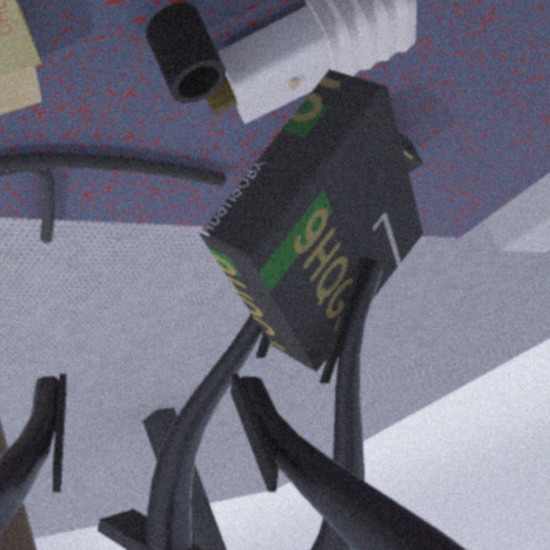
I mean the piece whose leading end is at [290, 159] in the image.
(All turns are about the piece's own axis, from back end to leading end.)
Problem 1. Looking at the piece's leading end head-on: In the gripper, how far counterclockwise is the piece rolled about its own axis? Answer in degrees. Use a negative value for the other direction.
-9
